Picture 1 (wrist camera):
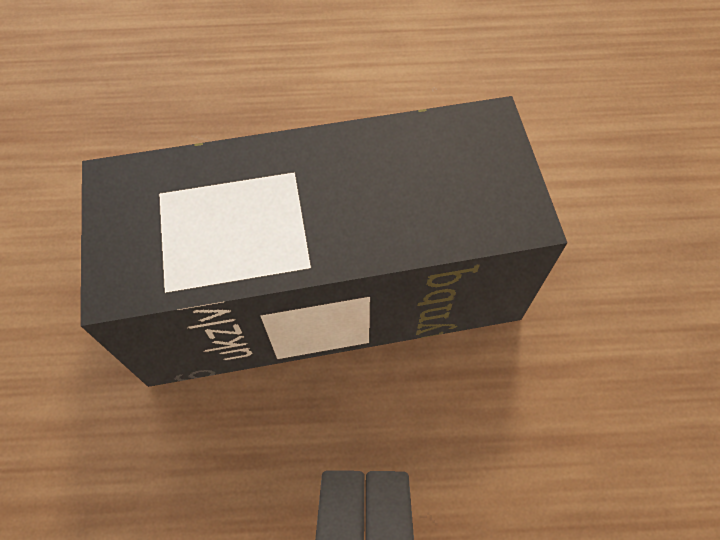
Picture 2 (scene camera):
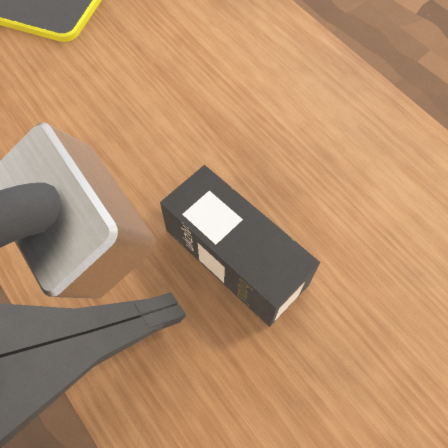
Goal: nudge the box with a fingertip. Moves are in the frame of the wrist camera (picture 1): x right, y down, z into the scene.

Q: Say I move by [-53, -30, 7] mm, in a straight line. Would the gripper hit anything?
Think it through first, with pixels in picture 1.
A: Path of the gripper's tip: [365, 486] to [110, 331]
Height above the table: 14 mm to 21 mm
After 46 mm, a finger hits the box at [131, 352].
Answer: Yes

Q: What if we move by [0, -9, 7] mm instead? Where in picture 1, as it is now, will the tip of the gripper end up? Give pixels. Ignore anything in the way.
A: [364, 429]

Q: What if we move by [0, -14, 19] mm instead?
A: [364, 396]

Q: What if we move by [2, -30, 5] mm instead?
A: [372, 330]

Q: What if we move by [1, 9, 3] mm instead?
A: [368, 524]
